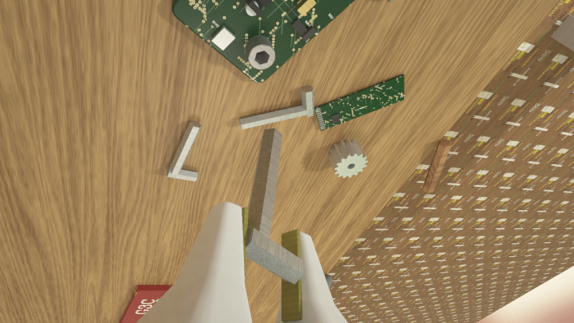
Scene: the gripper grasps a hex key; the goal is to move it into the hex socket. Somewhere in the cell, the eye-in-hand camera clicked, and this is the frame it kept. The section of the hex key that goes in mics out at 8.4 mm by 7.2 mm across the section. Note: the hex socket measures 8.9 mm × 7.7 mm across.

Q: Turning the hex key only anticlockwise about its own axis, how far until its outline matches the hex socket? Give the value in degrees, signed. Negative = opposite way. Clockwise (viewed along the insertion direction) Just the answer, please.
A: -2
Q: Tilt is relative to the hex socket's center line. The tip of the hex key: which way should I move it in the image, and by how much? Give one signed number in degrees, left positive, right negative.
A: 16°
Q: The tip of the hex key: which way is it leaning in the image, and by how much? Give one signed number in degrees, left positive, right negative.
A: -16°
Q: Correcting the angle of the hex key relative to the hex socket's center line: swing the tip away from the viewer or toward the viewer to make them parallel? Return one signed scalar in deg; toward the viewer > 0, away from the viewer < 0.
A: 8
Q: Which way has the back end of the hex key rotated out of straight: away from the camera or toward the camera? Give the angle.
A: Toward the camera, 8°
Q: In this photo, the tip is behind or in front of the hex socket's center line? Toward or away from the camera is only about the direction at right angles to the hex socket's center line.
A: In front
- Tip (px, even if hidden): (272, 135)
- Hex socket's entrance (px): (262, 57)
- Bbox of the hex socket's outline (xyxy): [254, 50, 269, 64]
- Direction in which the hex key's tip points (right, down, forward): [0.07, -0.69, 0.72]
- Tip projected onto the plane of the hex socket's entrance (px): (243, 42)
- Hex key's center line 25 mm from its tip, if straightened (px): (287, 185)
